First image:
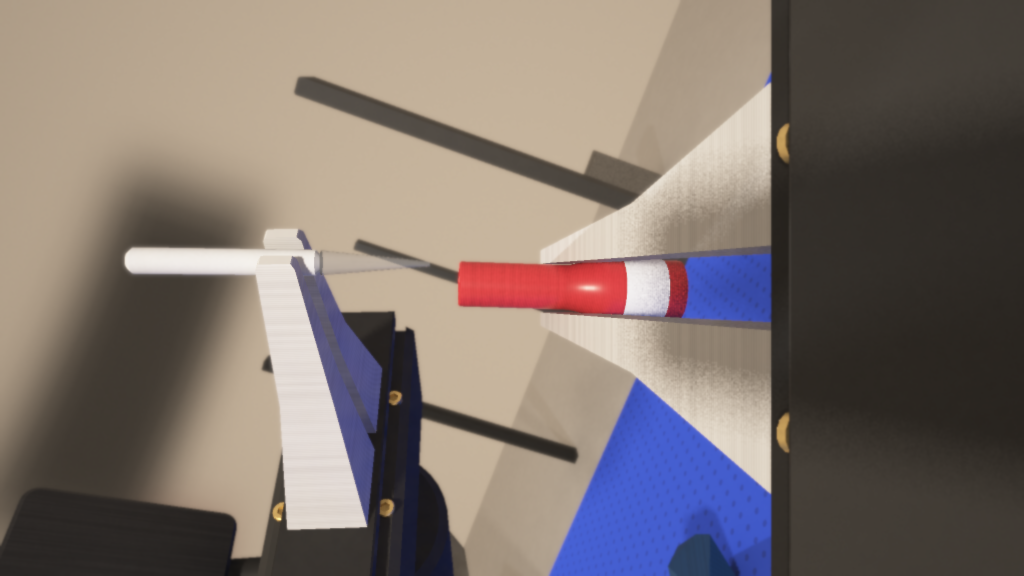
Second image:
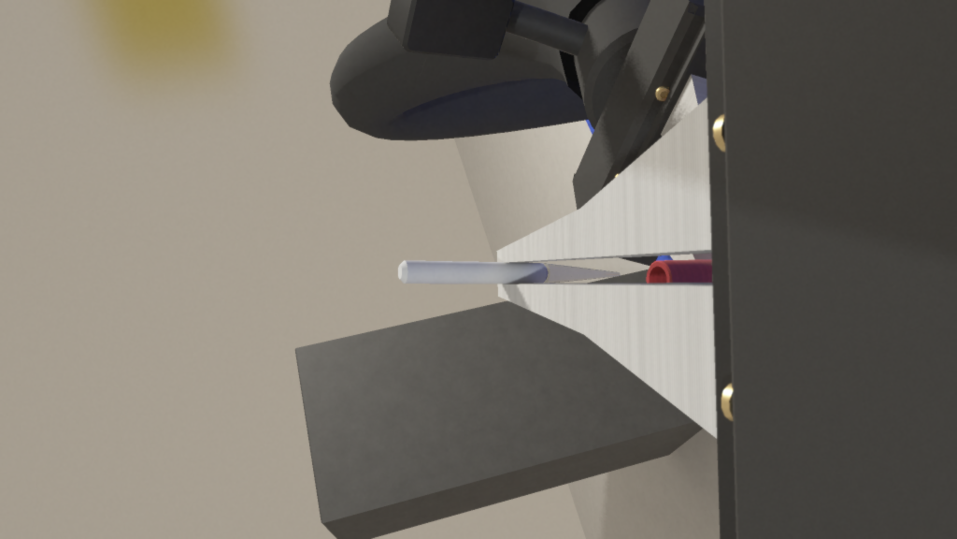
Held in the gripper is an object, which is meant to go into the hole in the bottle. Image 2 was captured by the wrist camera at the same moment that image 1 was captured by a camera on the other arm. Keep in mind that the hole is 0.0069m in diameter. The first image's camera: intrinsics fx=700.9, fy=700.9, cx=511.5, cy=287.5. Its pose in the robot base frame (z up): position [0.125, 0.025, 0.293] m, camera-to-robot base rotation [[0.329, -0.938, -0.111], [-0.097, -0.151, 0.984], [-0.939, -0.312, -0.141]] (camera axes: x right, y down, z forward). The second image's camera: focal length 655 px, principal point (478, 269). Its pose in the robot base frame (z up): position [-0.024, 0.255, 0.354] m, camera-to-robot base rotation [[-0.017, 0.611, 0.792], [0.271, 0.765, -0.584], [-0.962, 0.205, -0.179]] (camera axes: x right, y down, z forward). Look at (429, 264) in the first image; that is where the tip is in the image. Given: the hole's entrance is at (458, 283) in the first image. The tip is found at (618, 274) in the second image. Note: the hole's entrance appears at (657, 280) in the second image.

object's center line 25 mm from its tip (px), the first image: (303, 262)
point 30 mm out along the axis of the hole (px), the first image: (315, 279)
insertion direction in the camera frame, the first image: [0.99, 0.03, 0.10]
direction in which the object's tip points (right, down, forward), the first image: [0.99, 0.01, 0.13]
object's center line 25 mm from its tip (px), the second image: (532, 273)
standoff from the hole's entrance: 6.2 mm
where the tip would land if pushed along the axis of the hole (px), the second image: (638, 273)
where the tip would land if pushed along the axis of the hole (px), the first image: (460, 265)
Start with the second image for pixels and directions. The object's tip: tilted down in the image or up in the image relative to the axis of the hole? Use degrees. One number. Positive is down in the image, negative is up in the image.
2
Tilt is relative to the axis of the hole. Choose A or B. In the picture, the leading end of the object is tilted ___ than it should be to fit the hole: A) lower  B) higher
A
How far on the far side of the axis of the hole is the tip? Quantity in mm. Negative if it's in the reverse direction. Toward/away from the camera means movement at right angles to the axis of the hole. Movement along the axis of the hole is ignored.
7.5
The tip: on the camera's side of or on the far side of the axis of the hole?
far side
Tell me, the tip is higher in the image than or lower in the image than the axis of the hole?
higher
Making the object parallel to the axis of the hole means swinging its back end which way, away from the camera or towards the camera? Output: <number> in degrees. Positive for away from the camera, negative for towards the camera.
0
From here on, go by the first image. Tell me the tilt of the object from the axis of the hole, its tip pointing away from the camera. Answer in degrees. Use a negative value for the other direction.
1
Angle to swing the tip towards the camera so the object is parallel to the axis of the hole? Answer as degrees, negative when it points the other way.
1
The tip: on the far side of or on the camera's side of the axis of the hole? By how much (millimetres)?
6.6 mm to the camera's side
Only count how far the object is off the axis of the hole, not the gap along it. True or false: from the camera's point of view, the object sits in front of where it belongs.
True
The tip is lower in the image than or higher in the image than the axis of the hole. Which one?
higher
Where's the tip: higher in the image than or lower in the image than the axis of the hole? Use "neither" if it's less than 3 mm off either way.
higher
